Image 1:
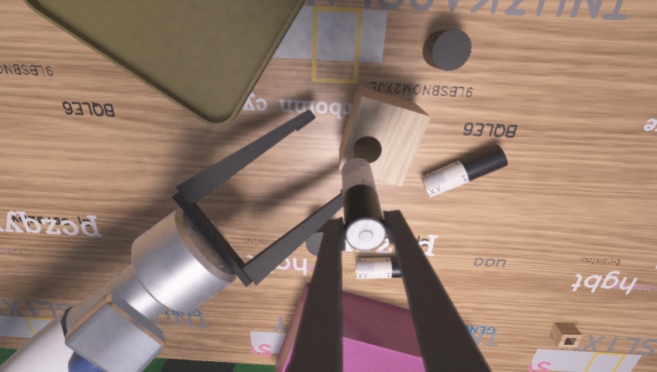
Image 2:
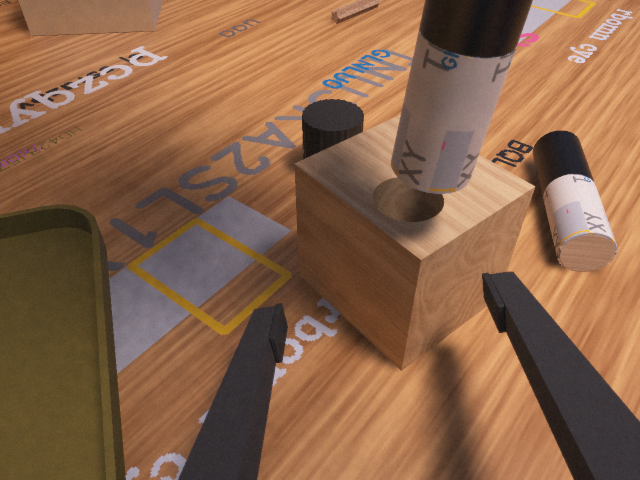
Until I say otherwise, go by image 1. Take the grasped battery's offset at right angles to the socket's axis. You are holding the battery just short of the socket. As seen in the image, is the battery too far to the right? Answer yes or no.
No
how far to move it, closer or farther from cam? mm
closer, 7.0 mm
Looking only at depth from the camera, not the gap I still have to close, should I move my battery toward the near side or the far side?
Toward the near side.
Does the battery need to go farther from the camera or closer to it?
Closer to the camera, by 7.0 mm.
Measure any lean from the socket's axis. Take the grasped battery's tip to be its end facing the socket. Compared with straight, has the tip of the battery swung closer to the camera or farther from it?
closer
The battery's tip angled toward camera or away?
toward
